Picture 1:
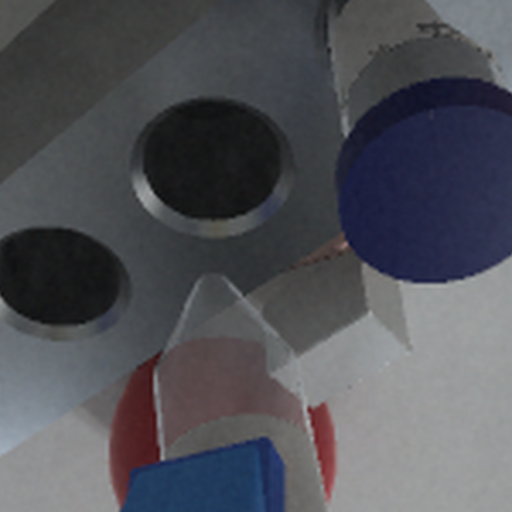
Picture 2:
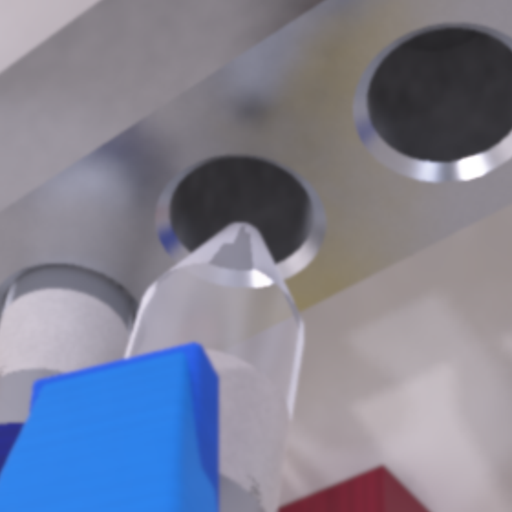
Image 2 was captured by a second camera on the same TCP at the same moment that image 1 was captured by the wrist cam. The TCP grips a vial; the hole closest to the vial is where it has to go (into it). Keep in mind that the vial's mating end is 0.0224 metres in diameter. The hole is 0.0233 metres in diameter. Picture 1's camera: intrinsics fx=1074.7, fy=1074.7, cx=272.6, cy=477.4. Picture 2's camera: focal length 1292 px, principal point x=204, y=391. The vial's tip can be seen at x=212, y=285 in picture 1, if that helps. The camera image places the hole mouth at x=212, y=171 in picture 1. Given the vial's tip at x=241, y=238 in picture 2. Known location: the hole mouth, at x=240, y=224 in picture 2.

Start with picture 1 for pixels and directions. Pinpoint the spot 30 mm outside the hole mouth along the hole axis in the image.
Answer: x=215, y=292

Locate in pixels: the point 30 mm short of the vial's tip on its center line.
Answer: x=234, y=427

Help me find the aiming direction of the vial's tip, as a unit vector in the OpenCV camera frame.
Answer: [-0.14, -0.80, 0.58]

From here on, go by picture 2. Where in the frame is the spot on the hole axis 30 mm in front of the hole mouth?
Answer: x=229, y=357

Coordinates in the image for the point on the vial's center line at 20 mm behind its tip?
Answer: x=221, y=327

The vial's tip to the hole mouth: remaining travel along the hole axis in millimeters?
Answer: 16 mm

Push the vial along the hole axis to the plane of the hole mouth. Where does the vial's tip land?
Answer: x=247, y=170

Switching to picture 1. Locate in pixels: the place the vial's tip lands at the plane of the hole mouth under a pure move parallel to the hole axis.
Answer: x=210, y=223

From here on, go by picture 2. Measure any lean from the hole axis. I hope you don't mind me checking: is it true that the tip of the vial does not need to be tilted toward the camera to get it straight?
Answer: No

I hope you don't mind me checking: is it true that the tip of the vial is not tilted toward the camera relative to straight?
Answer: Yes

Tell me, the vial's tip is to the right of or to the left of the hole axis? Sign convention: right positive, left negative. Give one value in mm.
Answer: 0

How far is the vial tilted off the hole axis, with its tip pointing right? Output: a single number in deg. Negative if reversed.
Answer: 5.3

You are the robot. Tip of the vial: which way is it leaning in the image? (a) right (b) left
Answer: a

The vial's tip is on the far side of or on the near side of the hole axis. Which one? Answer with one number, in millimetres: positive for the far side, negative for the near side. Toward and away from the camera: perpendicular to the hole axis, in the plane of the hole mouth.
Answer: -11

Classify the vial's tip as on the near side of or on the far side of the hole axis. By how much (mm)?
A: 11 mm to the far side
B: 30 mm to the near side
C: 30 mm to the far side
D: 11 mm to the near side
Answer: D
